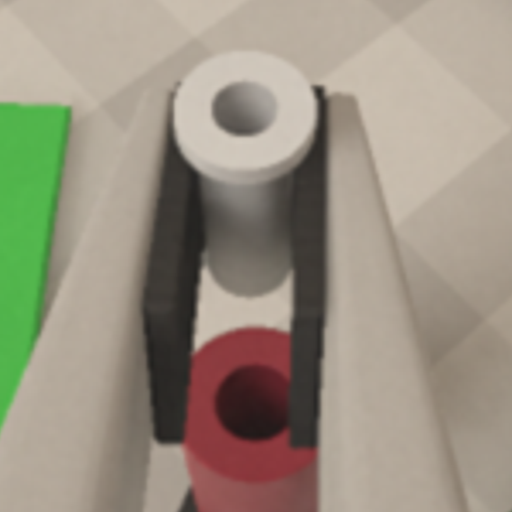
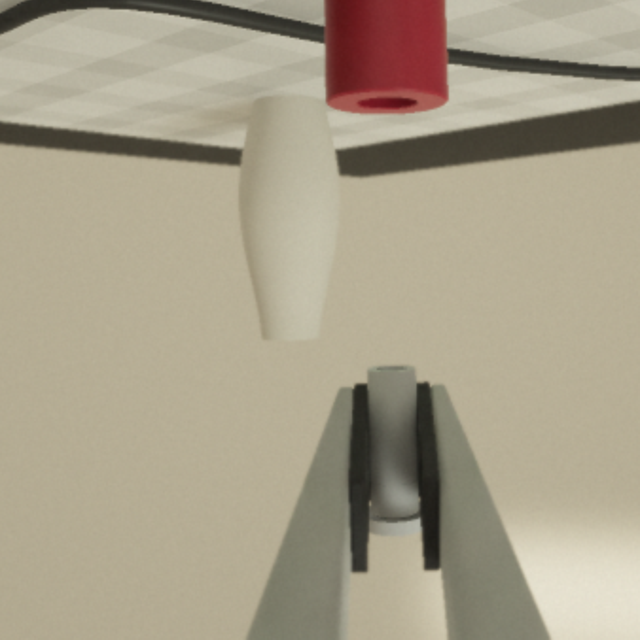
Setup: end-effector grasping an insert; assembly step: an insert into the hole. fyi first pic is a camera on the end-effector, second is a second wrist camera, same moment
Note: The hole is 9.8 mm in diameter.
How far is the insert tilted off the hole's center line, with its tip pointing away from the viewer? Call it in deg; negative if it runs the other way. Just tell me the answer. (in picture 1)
-2
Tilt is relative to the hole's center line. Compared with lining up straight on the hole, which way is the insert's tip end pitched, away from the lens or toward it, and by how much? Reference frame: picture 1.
Toward the lens, 2°
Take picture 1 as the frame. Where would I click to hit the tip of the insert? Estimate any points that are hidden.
[250, 259]
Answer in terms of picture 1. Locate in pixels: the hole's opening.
[255, 401]
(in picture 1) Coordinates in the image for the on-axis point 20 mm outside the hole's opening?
[252, 342]
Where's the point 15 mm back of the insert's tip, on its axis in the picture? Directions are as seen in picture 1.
[246, 172]
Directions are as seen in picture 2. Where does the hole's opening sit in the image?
[387, 103]
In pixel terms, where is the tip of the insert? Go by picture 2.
[391, 368]
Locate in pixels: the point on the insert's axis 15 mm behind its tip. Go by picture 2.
[393, 466]
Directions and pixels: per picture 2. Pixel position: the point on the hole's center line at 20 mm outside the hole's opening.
[389, 227]
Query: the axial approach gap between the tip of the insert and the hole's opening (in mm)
42.1
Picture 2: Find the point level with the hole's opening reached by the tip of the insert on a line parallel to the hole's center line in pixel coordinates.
[386, 103]
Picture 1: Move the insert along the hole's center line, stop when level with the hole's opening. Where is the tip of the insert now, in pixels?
[256, 406]
